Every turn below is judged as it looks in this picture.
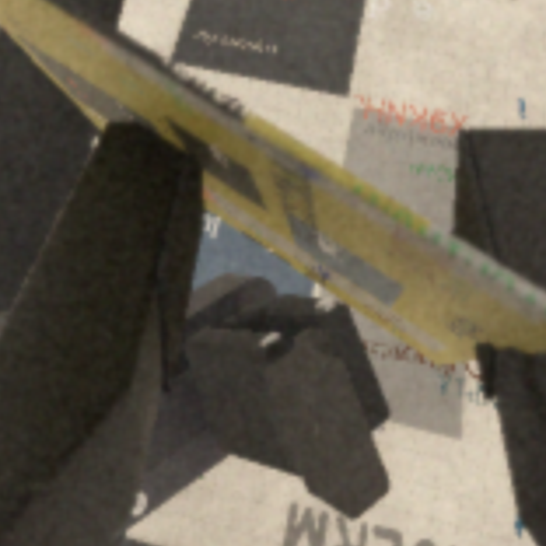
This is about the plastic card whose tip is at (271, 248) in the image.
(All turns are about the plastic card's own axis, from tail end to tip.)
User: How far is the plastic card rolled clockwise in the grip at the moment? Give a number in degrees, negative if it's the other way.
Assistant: +29
